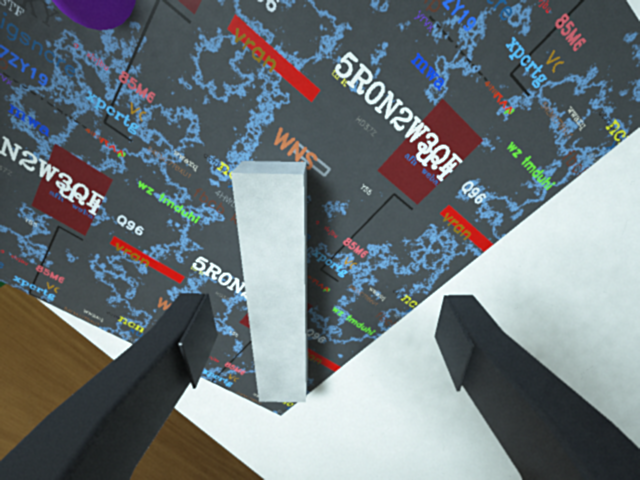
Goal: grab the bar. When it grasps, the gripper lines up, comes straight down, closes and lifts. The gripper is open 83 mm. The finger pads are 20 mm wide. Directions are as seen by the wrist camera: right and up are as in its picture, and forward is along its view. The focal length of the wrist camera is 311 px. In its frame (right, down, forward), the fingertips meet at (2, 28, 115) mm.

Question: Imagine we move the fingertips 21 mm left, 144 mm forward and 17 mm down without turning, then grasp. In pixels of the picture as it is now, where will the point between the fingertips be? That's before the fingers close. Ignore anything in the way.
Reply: (297, 294)

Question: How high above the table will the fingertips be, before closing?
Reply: 8 mm

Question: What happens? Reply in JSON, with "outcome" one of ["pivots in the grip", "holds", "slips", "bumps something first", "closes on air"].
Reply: {"outcome": "holds"}
